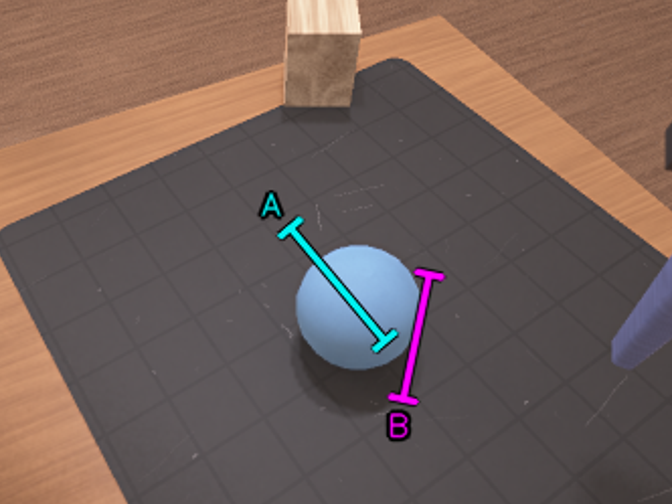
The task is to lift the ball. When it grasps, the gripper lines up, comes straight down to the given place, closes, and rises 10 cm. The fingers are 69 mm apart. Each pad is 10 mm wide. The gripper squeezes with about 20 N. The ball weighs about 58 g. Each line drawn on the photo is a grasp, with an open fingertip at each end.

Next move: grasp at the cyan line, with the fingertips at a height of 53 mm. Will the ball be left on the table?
Yes.
